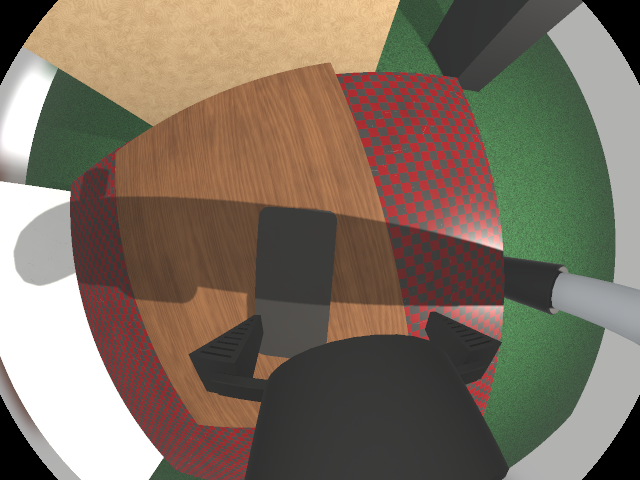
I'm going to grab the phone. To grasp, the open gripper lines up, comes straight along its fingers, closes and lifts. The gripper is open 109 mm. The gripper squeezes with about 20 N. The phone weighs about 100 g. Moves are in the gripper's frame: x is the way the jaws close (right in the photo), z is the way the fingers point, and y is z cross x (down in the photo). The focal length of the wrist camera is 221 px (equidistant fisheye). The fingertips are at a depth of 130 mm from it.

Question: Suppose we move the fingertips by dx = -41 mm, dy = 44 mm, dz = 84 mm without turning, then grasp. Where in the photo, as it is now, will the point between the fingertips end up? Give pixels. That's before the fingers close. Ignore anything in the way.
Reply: (297, 308)

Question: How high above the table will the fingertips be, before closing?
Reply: 8 mm

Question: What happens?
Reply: It's held firmly, and lifts cleanly.

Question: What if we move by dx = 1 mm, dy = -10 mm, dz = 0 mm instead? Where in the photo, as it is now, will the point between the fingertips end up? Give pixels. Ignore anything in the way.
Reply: (351, 313)

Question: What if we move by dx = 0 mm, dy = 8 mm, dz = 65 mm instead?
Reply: (340, 287)

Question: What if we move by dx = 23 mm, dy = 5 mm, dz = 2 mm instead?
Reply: (382, 329)

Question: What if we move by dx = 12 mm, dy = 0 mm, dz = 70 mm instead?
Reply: (352, 277)

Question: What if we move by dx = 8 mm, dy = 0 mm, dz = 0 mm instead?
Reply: (361, 326)

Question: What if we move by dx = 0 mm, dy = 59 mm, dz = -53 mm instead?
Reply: (347, 442)

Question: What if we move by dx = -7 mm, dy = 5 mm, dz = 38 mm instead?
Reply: (334, 301)

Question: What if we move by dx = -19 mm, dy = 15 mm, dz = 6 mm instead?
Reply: (317, 338)
